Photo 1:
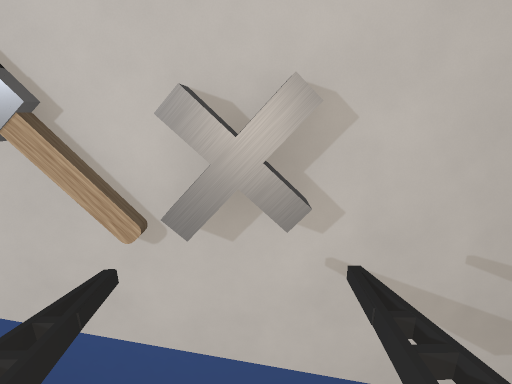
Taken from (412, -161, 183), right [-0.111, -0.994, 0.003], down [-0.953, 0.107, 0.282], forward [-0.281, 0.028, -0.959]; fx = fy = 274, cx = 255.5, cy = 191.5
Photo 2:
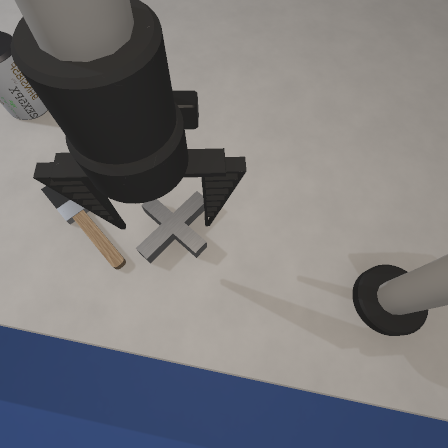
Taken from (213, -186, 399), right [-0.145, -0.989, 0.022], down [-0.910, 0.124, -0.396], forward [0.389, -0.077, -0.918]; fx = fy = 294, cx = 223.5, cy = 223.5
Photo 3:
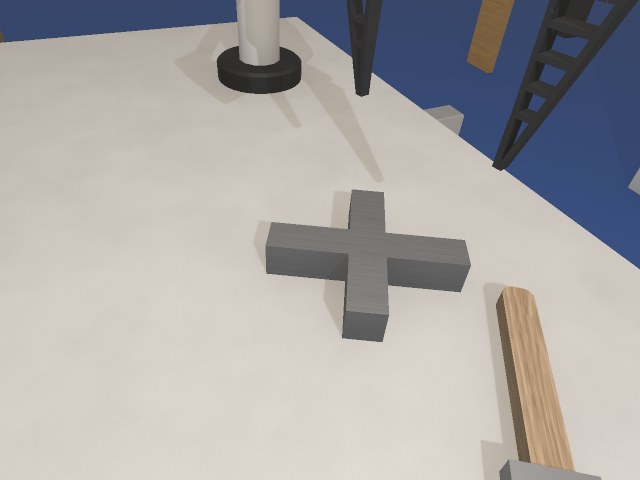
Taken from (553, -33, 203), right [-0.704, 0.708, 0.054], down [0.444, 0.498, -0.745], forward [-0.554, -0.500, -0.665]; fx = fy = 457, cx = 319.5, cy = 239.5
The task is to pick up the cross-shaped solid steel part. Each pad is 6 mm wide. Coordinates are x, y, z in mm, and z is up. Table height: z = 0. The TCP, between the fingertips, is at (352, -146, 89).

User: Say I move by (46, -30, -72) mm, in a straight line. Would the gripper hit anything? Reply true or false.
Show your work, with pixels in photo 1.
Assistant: Path of the gripper's tip: (232, 274) to (282, 132)
Height above the table: 89 mm to 17 mm
After 83 mm, a finger hits the cross-shaped solid steel part at (200, 147).
Answer: true
